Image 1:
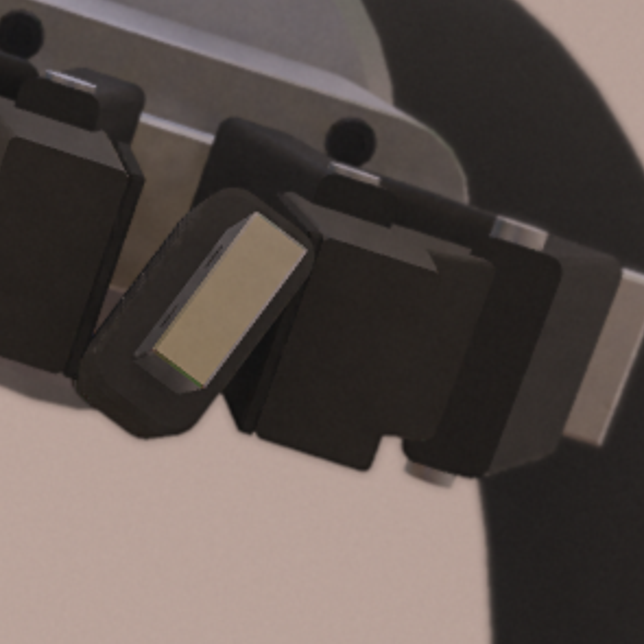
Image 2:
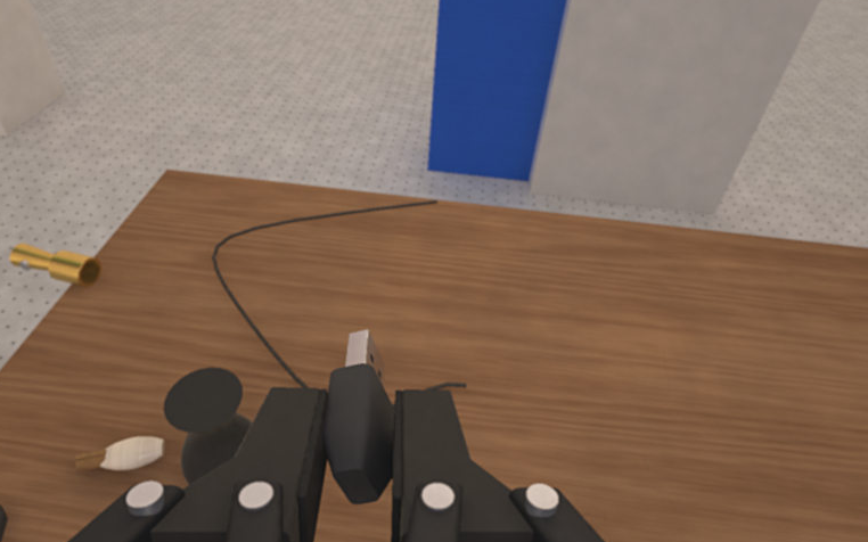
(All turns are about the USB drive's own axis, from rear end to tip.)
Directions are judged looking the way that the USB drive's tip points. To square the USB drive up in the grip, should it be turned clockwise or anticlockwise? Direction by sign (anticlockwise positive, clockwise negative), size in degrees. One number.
-19.2
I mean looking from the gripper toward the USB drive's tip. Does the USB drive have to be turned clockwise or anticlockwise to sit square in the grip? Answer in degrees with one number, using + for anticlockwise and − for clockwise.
-19.2
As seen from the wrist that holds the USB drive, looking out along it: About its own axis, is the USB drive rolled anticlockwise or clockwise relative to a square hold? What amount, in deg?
anticlockwise, 19.2 deg
